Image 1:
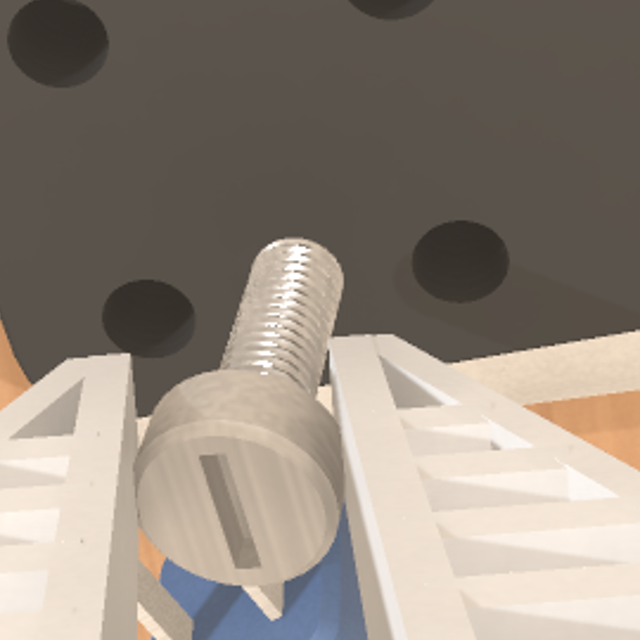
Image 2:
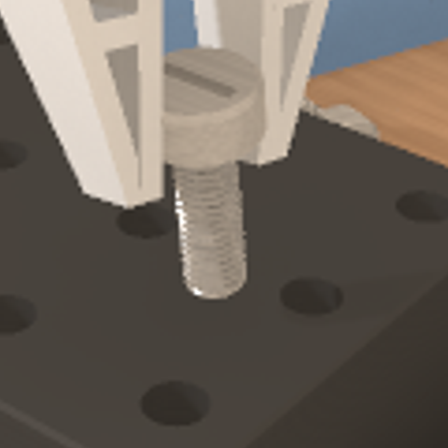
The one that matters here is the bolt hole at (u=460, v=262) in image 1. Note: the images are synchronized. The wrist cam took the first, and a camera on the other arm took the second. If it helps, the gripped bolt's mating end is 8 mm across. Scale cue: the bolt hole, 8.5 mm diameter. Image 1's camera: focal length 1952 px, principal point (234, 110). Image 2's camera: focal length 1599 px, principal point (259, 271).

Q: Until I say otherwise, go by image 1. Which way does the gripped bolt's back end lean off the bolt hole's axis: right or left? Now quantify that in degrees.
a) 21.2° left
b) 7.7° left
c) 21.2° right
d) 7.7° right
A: b
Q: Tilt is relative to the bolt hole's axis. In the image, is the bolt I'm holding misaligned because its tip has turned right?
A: Yes
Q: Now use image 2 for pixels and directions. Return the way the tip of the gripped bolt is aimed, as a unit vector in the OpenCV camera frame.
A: [0.05, 0.75, 0.66]
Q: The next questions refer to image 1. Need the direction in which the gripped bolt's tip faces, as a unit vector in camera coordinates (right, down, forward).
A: [0.19, -0.49, 0.85]
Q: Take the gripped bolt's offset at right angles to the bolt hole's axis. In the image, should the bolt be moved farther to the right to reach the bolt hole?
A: Yes
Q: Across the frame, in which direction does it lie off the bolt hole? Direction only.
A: left
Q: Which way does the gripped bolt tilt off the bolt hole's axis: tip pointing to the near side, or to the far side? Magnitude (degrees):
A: 1.3° to the near side
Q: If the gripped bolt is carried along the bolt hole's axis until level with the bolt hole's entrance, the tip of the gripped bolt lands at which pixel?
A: (300, 230)
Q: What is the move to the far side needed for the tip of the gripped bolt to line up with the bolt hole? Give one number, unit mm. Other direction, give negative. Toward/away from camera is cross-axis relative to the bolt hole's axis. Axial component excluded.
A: 3.5
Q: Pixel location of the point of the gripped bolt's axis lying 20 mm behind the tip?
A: (255, 423)
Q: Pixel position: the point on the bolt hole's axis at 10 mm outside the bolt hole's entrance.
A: (465, 327)
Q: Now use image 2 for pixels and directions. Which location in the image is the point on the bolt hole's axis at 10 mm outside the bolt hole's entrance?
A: (315, 233)
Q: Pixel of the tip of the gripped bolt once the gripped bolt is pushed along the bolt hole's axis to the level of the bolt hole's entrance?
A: (214, 324)
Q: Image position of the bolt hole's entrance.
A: (311, 296)
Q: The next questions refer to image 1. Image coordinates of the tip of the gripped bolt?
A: (298, 275)
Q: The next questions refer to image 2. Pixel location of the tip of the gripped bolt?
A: (215, 278)
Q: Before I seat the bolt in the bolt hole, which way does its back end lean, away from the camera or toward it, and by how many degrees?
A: Toward the camera, by 6.2 degrees.
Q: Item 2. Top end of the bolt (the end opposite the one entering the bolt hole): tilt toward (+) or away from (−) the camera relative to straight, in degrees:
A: 6.2°
